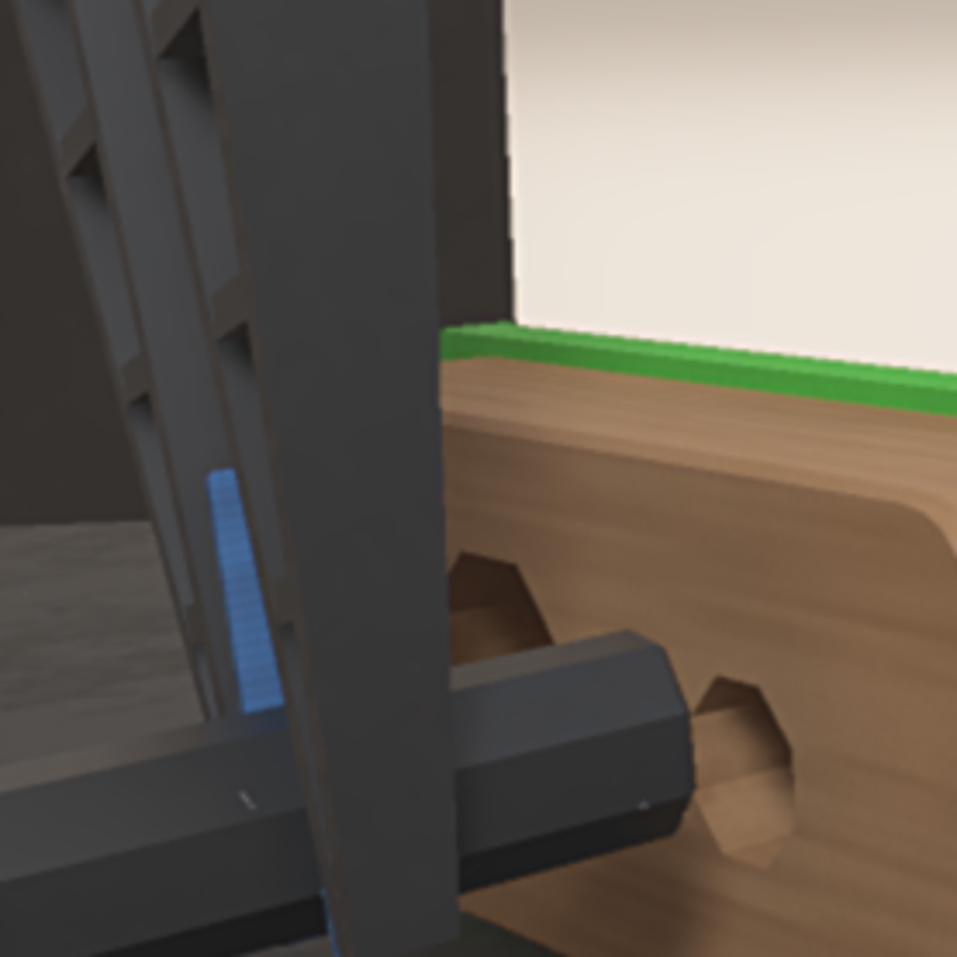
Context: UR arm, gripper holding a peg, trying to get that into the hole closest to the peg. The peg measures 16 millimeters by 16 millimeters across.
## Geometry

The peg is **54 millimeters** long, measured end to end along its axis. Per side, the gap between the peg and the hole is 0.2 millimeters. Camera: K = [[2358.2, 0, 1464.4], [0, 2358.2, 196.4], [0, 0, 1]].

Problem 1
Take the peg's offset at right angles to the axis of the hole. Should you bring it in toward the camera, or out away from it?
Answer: Out away from it

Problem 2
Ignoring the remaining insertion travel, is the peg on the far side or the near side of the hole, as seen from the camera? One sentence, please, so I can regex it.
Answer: It is on the near side.

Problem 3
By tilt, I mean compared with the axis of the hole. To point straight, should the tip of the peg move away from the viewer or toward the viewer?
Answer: away

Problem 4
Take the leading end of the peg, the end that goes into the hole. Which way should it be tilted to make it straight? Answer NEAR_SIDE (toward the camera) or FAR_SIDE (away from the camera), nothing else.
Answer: FAR_SIDE

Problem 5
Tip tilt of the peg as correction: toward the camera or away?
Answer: As correction, the tip should be tilted 11° away from the camera.

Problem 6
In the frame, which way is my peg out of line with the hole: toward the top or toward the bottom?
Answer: top

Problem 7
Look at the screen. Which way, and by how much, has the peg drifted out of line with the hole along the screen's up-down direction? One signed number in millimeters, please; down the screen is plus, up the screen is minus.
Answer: -5 mm

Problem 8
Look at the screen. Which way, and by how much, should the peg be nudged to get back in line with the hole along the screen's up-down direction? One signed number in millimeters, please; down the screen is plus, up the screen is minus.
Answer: +5 mm
